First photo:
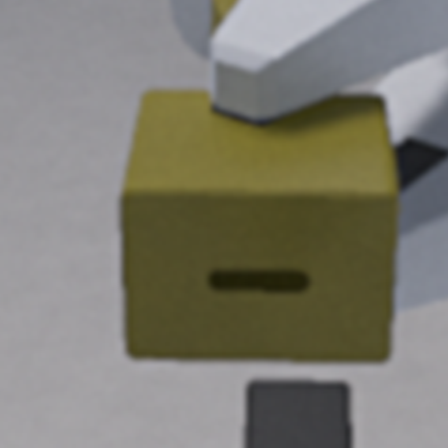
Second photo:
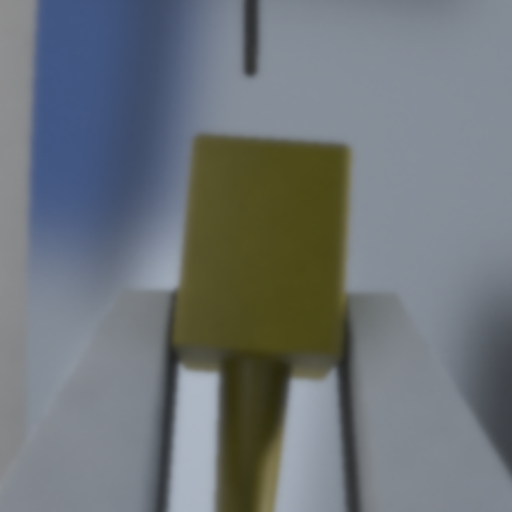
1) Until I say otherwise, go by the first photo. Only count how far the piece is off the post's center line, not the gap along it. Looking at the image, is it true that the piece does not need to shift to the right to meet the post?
No

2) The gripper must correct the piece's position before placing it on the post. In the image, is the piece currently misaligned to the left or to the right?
To the left

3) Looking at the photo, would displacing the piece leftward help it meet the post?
No

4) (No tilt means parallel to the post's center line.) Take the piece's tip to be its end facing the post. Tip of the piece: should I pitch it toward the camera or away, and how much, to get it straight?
Away, 3°

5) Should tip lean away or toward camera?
away

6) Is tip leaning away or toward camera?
toward

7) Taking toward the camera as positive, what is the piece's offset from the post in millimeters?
2 mm

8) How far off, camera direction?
2 mm too close to the camera.
